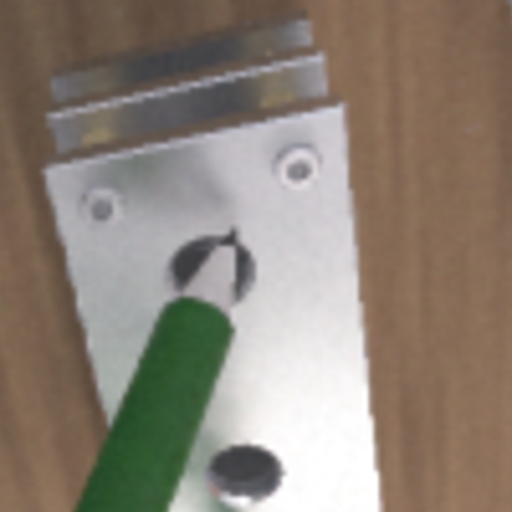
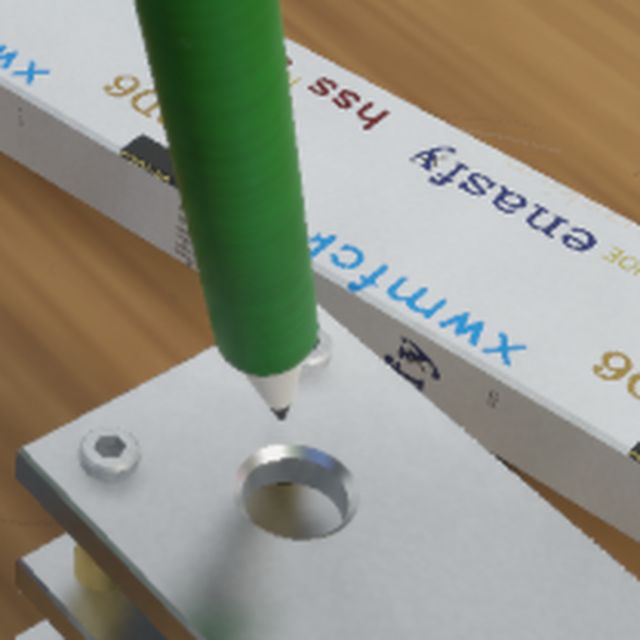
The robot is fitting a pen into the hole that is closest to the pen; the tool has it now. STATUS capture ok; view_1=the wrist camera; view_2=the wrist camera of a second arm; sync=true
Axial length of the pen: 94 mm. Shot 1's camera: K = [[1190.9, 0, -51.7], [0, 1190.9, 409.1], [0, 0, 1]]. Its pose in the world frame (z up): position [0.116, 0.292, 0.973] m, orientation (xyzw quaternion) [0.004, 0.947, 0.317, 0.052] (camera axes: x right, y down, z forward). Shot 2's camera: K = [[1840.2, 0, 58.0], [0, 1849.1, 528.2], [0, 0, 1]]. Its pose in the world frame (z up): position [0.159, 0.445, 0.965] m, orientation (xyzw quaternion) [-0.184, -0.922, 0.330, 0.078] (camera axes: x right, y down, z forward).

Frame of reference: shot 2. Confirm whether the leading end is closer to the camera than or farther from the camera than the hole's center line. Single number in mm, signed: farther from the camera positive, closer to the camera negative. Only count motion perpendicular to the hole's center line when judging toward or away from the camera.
6.6
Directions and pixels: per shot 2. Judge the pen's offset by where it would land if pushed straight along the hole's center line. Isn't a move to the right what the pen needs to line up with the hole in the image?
Yes
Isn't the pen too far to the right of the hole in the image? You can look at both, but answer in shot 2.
No
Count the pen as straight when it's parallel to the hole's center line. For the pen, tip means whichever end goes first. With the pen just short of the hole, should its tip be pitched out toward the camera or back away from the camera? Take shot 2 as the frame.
Out toward the camera
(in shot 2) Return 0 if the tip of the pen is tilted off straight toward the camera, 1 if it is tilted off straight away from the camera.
1
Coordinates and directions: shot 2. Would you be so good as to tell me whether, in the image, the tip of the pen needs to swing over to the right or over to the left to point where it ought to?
It needs to swing 8° over to the left.
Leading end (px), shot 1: (234, 230)
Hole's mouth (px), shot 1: (210, 275)
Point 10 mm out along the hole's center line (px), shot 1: (217, 322)
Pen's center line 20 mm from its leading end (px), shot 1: (185, 353)
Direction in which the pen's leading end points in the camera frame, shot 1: [0.39, -0.71, 0.58]
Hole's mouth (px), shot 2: (296, 491)
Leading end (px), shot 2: (281, 416)
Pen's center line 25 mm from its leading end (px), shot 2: (255, 269)
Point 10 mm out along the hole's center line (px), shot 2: (311, 406)
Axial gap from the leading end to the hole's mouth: 1.6 mm
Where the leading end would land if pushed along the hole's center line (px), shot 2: (279, 429)
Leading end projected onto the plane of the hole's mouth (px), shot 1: (233, 223)
